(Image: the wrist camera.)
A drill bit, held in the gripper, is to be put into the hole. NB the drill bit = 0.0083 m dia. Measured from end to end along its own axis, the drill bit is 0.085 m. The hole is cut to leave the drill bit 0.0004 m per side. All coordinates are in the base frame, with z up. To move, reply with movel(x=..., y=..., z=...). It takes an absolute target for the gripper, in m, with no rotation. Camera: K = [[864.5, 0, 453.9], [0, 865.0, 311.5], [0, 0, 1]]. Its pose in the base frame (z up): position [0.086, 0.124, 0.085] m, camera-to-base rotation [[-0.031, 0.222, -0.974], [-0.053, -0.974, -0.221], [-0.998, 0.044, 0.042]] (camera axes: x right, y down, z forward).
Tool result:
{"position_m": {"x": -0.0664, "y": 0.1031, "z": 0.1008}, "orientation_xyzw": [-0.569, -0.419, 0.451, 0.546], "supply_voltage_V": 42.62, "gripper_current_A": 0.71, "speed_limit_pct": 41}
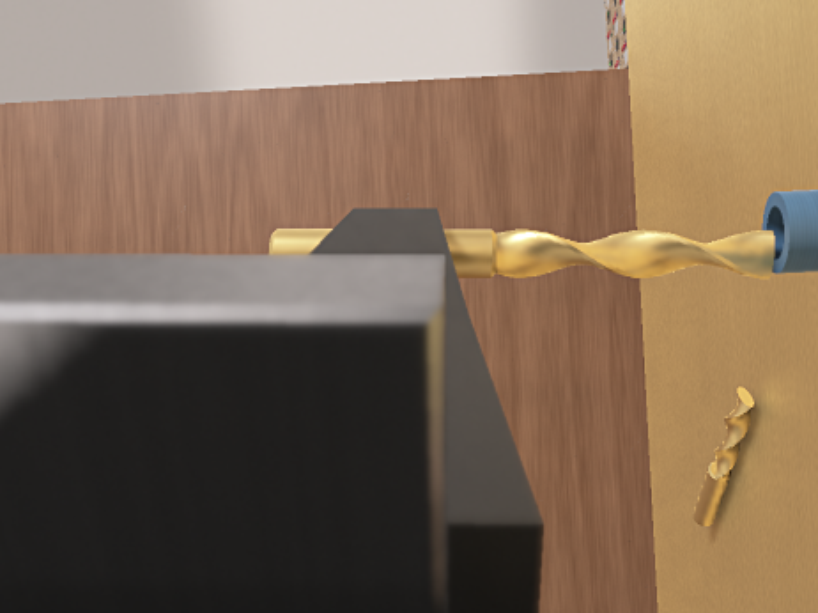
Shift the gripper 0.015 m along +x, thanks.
movel(x=-0.0514, y=0.1031, z=0.1008)
